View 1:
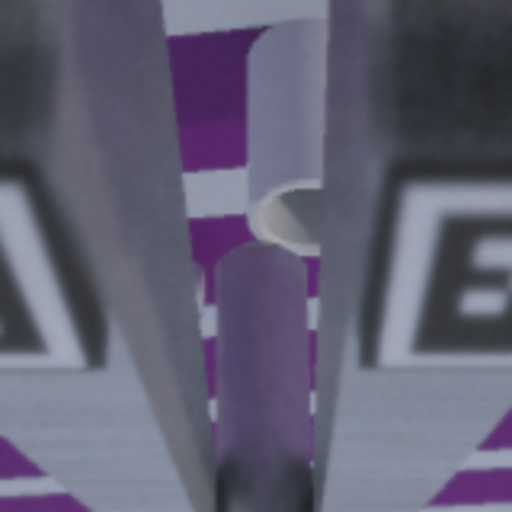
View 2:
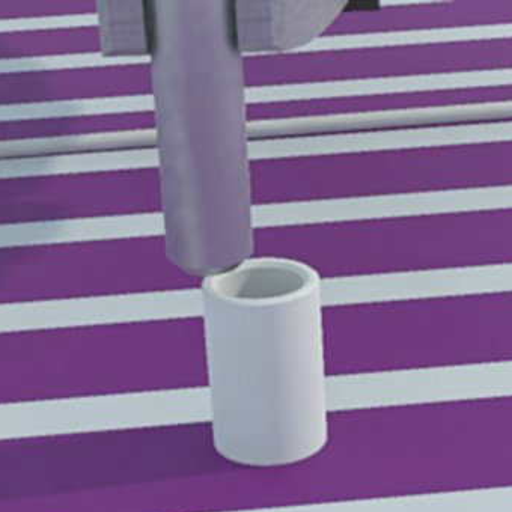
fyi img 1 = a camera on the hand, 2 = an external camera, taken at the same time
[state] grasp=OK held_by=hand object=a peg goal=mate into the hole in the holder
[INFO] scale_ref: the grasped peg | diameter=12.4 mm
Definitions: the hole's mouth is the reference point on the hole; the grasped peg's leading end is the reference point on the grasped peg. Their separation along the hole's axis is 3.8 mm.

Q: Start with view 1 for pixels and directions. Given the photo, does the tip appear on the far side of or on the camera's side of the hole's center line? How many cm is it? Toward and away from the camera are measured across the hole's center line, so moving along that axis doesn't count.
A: 0.29 cm to the far side

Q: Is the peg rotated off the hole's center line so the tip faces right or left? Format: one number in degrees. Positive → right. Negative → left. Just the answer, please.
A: -0.7

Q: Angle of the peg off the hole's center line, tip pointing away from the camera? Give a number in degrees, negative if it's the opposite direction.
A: -1.3

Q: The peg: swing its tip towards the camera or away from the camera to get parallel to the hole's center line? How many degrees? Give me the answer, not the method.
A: 1.3° away
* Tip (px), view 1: (261, 257)
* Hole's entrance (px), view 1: (310, 221)
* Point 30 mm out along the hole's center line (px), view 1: (313, 424)
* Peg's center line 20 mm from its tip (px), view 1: (263, 391)
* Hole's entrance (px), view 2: (260, 279)
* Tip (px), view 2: (210, 264)
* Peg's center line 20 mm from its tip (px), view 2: (201, 131)
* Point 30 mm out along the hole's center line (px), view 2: (247, 79)
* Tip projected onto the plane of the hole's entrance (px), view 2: (212, 288)
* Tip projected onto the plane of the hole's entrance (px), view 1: (261, 234)
